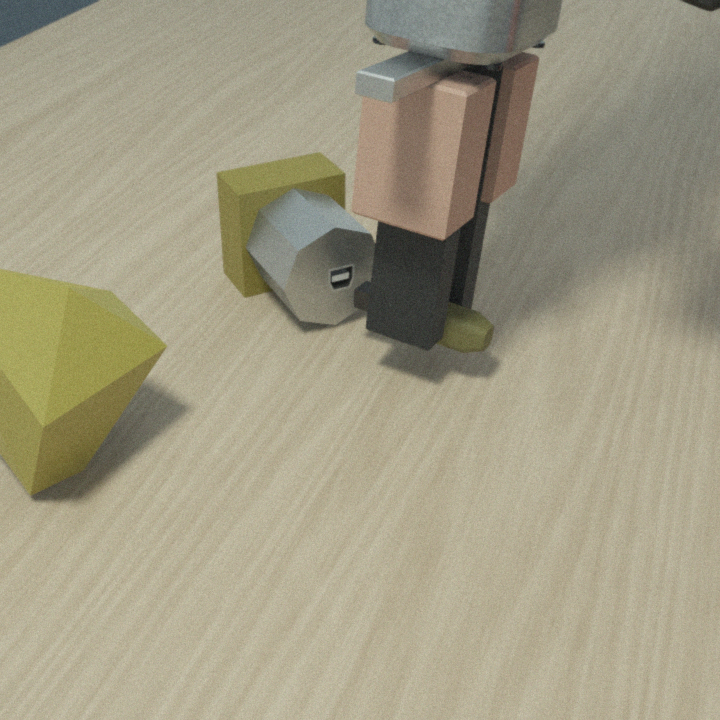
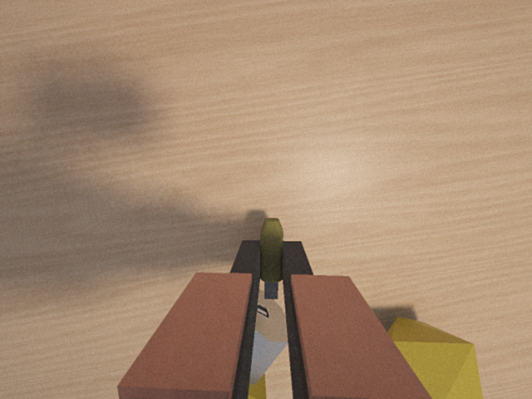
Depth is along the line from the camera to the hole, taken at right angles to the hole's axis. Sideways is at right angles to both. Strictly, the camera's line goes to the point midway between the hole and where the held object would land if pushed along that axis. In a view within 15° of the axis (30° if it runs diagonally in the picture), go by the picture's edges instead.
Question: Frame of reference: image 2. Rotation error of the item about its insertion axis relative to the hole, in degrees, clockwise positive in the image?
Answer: +7
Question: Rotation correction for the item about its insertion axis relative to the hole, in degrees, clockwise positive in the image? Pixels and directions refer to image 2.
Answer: -7
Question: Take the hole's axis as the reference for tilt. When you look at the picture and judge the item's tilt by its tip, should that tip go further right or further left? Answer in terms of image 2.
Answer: The tip should go further left.
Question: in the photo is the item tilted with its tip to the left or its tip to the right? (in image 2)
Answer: right
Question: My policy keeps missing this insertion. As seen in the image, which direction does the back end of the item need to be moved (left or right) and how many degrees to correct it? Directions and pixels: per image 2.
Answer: Right, 30 degrees
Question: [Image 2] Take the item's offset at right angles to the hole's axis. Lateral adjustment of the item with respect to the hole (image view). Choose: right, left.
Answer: Right
